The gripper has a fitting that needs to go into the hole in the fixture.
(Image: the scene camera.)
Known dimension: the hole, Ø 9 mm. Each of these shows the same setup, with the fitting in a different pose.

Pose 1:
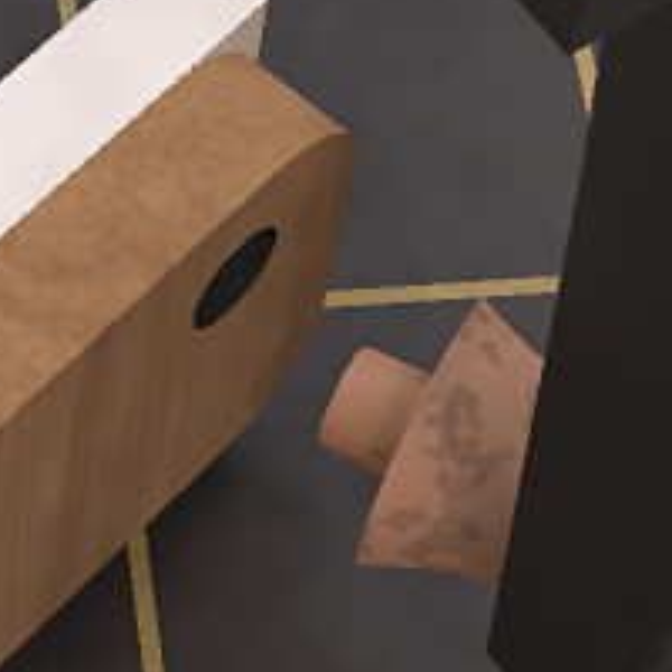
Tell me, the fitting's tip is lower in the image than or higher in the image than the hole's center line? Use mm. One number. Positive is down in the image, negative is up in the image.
1.8
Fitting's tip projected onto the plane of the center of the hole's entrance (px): [229, 307]

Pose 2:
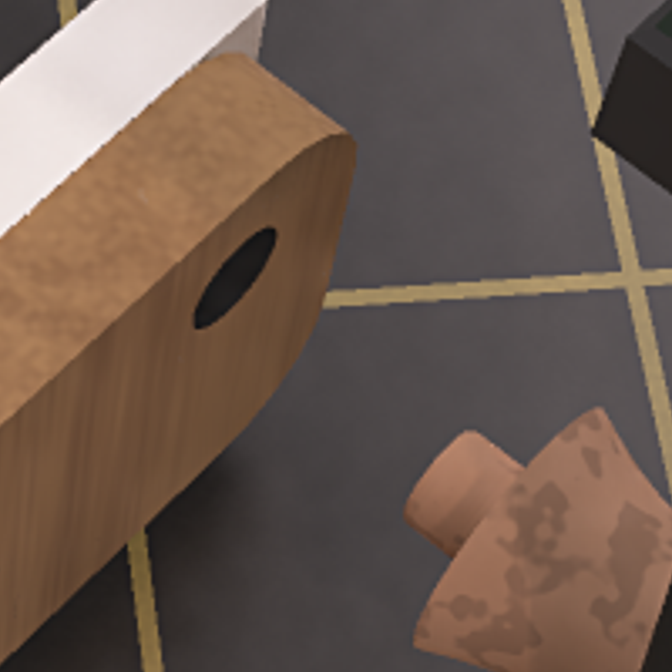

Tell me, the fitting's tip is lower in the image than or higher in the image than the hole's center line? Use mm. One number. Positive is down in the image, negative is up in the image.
1.9
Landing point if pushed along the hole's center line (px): [217, 300]

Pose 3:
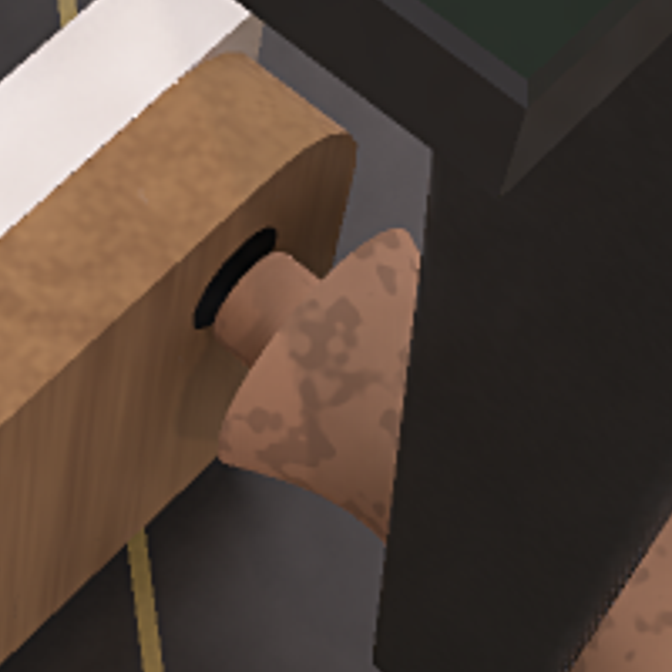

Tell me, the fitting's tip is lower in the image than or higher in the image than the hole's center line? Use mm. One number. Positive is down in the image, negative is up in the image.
0.3
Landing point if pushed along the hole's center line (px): [231, 282]

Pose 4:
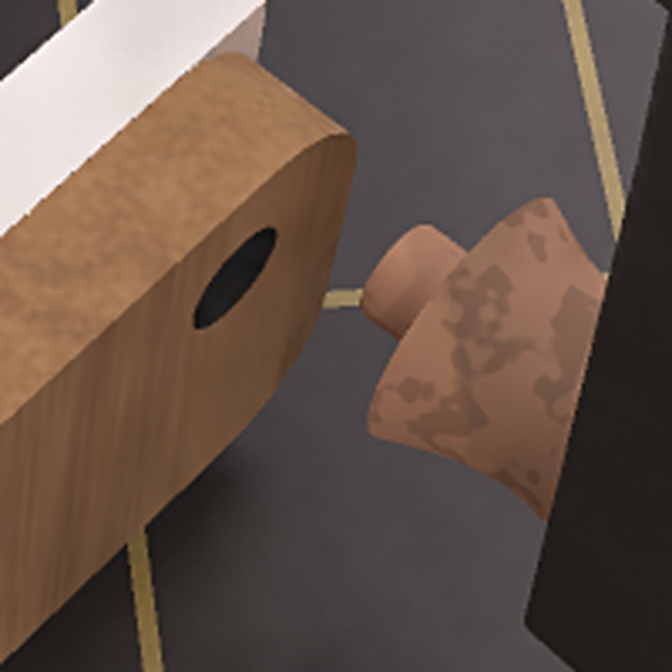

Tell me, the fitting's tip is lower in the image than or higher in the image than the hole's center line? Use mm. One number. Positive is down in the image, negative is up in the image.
-7.4
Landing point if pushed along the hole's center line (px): [309, 203]

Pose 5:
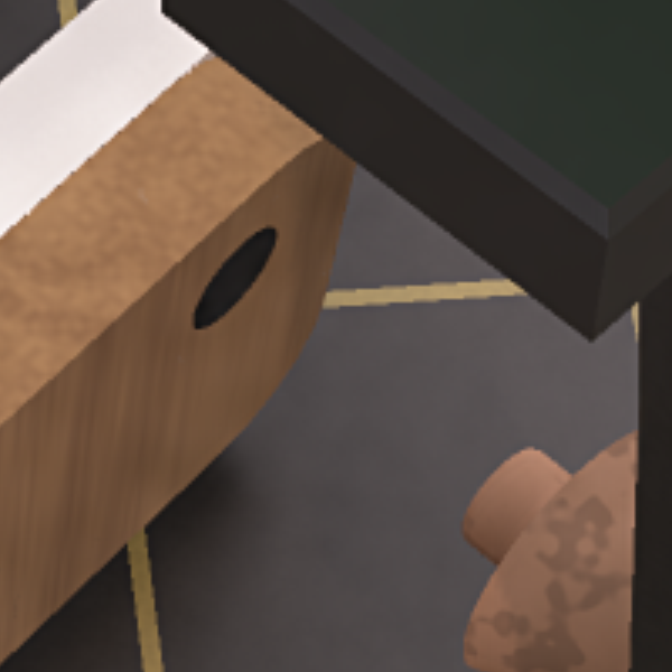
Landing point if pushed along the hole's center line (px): [226, 277]

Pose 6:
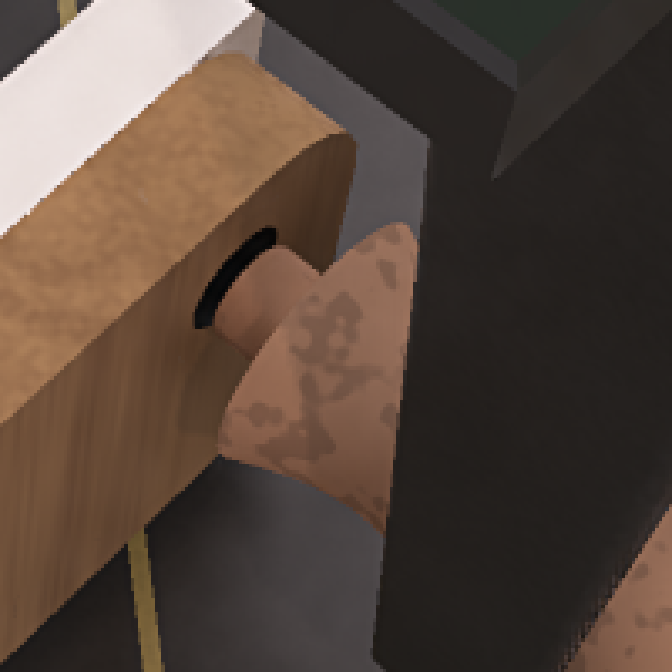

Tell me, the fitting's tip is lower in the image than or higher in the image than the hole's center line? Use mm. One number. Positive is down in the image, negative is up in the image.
0.0
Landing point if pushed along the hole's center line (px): [235, 278]

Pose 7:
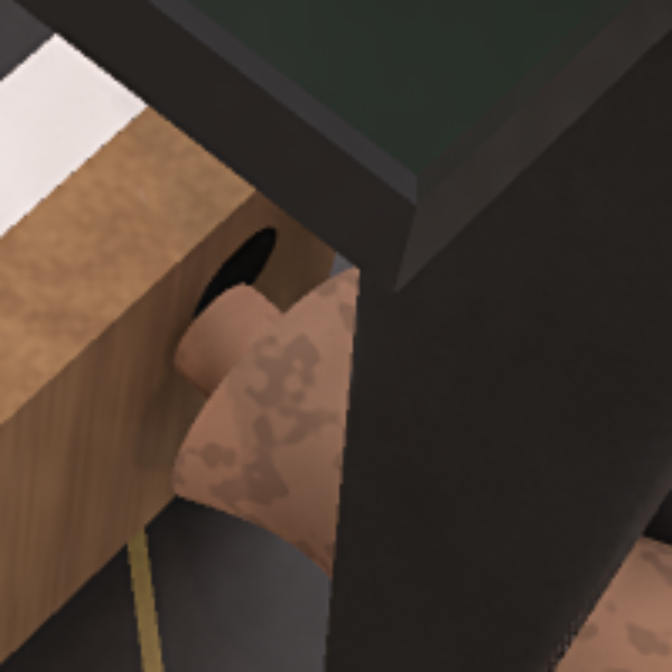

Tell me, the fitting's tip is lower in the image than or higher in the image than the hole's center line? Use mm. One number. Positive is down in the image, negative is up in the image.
3.6
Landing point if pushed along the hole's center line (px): [191, 310]

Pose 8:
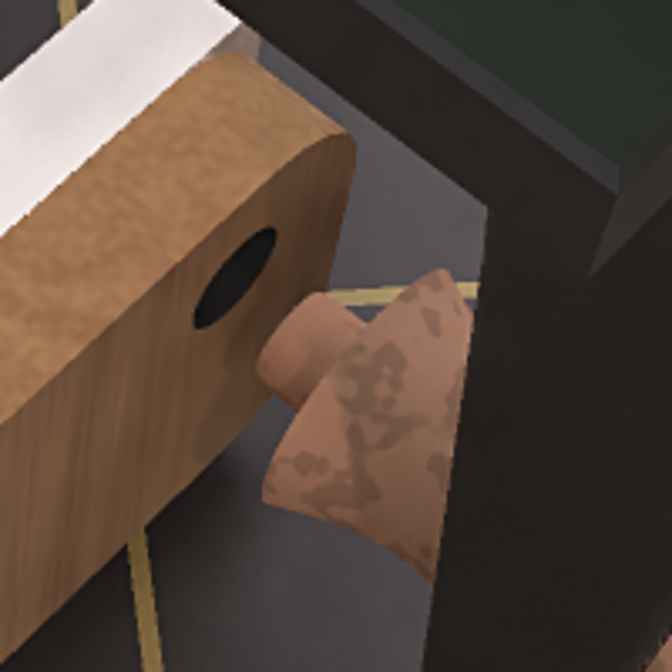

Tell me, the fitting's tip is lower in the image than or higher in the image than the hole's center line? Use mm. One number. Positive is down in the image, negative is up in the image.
0.8
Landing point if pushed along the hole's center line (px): [232, 291]
